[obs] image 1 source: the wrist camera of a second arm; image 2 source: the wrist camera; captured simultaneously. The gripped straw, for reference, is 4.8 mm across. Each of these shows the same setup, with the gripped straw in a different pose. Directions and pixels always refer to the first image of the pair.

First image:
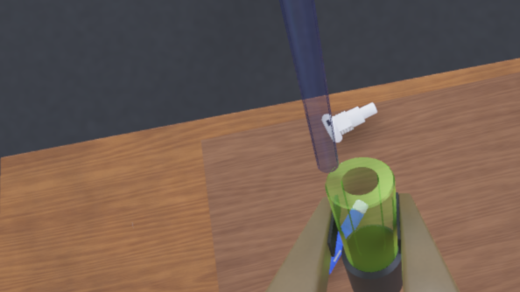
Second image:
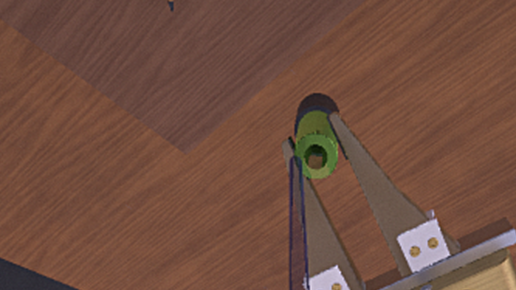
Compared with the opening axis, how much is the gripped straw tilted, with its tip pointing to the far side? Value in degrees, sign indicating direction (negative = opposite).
+1
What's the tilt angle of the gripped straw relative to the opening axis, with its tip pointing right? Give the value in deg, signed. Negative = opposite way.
-3
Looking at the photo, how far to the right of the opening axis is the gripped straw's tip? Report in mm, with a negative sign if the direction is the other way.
-6.1
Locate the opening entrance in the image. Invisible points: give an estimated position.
[360, 180]
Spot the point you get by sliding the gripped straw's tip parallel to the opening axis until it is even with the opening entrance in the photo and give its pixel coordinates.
[330, 174]
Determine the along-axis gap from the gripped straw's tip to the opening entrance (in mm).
3.0 mm

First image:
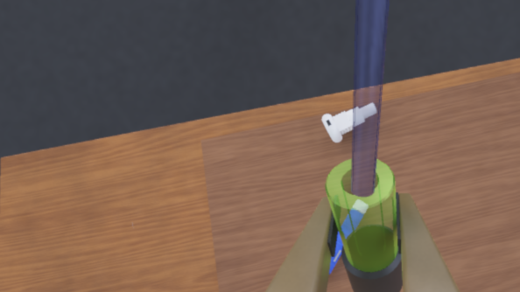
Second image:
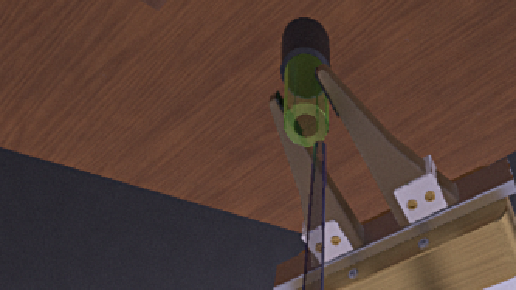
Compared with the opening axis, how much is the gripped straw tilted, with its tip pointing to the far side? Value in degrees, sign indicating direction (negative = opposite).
-14
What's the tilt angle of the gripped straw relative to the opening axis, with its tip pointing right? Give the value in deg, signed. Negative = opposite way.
-10
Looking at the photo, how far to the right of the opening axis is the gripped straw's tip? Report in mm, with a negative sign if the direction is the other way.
+0.2
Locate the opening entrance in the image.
[360, 180]
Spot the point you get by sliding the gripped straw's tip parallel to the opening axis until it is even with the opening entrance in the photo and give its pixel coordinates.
[365, 203]
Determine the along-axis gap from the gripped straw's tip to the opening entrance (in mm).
4.5 mm

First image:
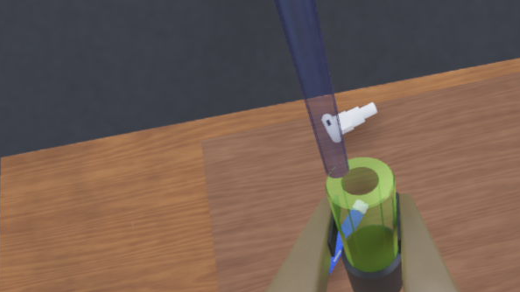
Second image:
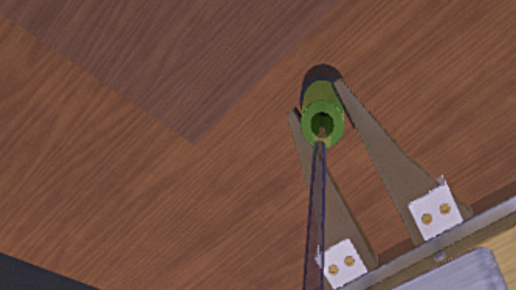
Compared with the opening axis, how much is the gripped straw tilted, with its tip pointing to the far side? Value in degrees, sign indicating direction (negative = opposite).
0
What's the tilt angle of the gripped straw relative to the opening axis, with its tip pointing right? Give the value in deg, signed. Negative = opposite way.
0
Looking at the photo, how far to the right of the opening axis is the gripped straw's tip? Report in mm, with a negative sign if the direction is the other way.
-4.2
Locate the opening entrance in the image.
[360, 180]
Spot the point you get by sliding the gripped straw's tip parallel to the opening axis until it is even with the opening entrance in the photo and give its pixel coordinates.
[343, 194]
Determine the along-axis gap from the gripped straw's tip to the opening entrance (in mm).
8.0 mm
